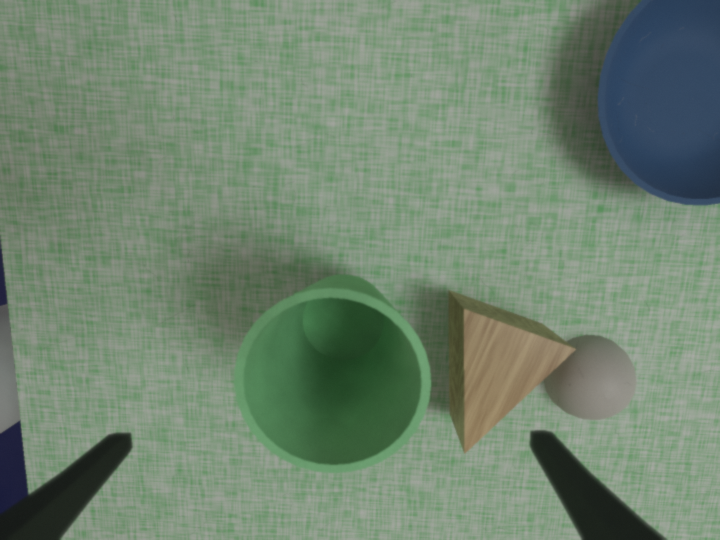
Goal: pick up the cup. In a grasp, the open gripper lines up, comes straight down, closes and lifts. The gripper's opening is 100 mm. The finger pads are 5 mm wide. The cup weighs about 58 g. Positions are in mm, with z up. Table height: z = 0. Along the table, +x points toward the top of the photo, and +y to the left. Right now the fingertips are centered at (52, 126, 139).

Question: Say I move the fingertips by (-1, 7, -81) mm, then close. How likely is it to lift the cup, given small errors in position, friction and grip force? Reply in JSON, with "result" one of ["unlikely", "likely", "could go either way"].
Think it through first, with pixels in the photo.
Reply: Open fingertips: (214, 338) and (445, 336)
Their height above the table: 59 mm
Way in: clear.
The fingers overlap it by 26 mm from their tips.
Width at the pads: 72 mm
Once gripped, the pads press on it head-on.
Weight: about 58 g
Center of mass: (339, 343), 10 mm horizontally from the middle of where it's gripped
The pads can hold that.
Answer: {"result": "likely"}

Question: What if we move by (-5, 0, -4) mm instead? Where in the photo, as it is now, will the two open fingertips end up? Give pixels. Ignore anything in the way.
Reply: (141, 450) and (523, 448)

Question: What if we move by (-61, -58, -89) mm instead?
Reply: (363, 454) and (576, 453)

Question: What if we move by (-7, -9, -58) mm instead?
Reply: (235, 371) and (496, 369)
